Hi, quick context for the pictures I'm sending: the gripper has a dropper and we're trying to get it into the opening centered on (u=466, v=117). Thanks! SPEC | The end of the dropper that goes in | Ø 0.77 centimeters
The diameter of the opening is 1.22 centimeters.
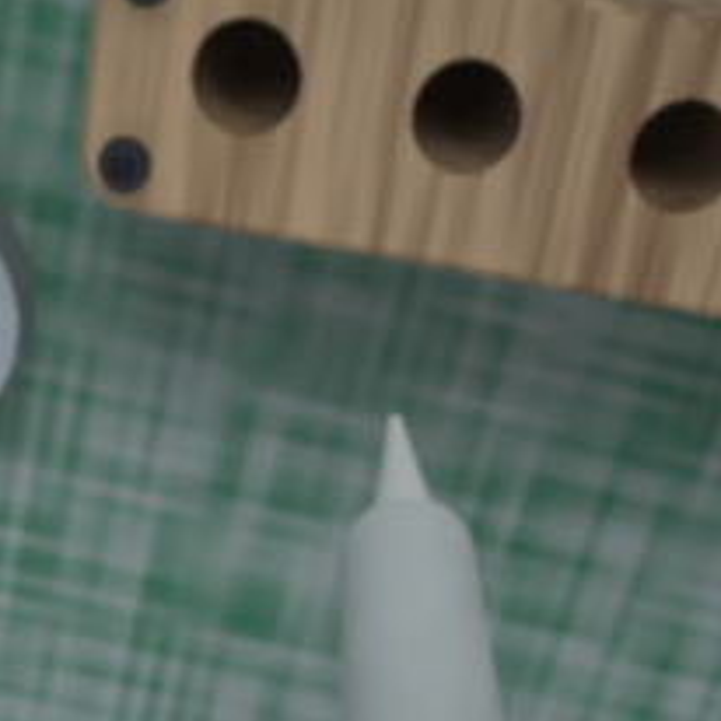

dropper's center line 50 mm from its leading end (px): (412, 613)
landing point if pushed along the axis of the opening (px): (394, 392)
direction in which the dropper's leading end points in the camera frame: [0.03, -0.54, 0.84]
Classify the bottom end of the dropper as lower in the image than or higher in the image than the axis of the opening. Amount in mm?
lower, 30.9 mm
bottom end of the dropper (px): (394, 420)
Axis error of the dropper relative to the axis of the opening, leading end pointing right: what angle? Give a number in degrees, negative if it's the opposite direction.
-1
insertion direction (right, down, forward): [0.05, -0.52, 0.85]
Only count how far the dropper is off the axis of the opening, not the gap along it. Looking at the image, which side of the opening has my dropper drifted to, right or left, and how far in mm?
Left, 6.8 mm
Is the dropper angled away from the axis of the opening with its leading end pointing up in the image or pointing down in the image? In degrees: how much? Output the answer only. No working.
up, 1 degree
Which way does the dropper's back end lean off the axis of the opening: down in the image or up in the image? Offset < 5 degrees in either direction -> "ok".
ok
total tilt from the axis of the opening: 2 degrees
